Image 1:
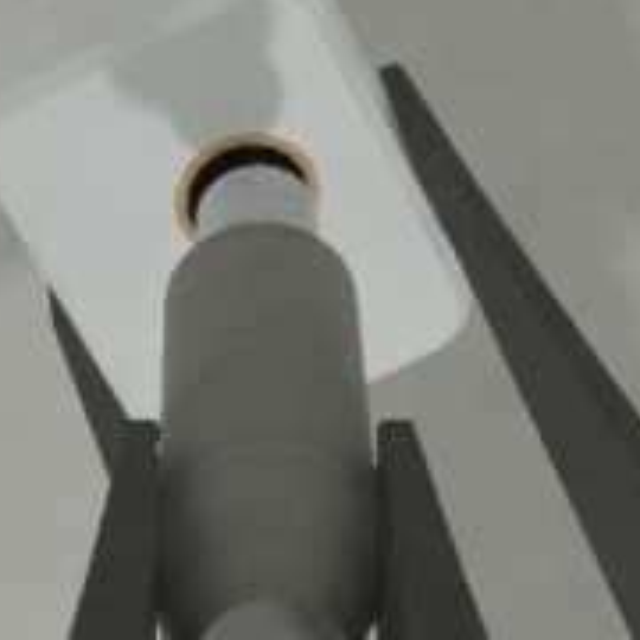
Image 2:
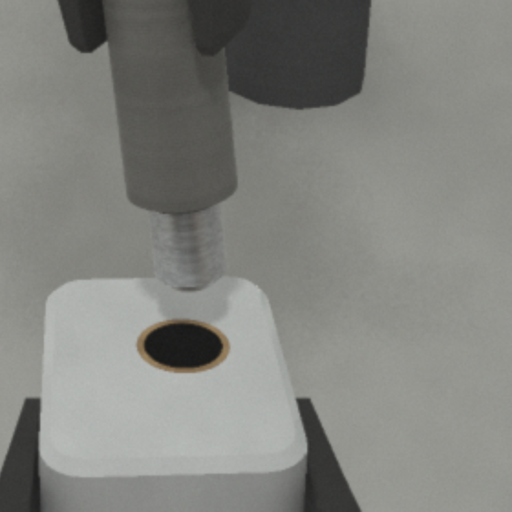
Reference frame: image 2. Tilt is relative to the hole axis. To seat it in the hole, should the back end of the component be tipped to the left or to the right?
right

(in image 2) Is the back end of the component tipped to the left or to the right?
left

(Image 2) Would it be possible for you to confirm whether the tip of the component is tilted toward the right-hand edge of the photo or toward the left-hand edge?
It is tilted toward the right-hand edge.

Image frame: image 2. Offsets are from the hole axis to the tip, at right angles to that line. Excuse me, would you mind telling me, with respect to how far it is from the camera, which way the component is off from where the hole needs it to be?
Too far from the camera

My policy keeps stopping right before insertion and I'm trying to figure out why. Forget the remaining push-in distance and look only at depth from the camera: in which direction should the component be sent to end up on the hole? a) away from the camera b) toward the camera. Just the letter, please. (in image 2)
b

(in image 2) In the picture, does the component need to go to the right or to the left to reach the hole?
It needs to go to the left.

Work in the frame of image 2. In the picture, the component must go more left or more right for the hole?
More left

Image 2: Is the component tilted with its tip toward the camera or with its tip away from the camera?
It's tilted 2° with its tip toward the camera.

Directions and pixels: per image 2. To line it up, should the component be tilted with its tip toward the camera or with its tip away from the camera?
Tilt it 2° with its tip away from the camera.
